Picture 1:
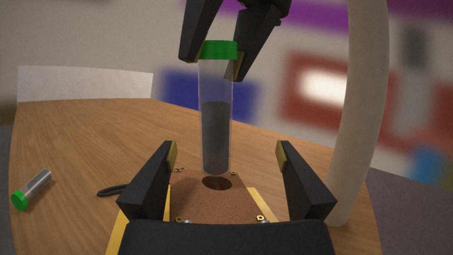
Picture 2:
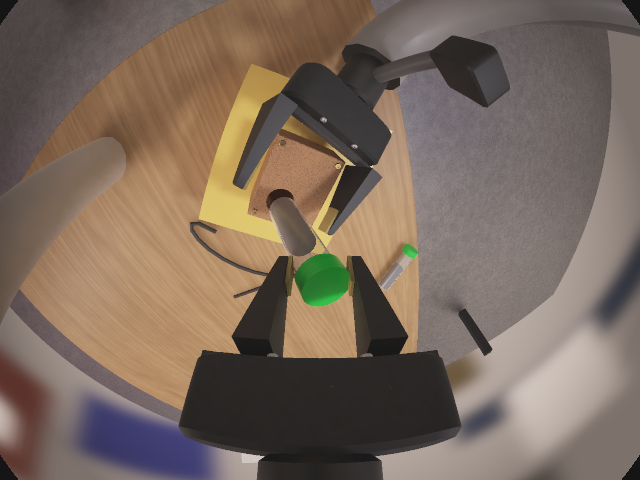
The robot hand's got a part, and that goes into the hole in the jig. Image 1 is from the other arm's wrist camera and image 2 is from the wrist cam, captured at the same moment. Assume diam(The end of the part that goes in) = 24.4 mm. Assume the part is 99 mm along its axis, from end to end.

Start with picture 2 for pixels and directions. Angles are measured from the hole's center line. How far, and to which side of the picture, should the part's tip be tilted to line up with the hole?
11° to the right
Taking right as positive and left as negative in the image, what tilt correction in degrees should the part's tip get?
11°
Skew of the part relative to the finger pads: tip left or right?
left
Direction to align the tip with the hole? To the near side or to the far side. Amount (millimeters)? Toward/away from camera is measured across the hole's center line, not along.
near side, 2 mm
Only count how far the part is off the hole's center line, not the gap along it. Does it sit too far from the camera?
Yes.
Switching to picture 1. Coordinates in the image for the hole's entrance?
[216, 182]
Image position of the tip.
[215, 169]
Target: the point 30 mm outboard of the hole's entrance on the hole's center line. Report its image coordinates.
[222, 149]
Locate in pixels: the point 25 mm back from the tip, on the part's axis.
[215, 142]
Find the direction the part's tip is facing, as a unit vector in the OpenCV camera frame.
[-0.02, 0.94, 0.33]
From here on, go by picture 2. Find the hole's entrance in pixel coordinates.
[280, 201]
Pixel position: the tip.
[282, 209]
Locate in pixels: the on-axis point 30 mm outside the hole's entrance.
[281, 217]
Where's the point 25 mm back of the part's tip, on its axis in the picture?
[290, 223]
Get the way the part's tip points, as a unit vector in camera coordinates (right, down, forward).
[-0.36, -0.53, 0.77]
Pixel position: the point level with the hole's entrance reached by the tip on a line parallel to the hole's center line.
[282, 204]
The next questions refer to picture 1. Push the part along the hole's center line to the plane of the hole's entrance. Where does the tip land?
[213, 181]
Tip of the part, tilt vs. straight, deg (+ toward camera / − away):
-7°
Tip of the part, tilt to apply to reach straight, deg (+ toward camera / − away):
7°
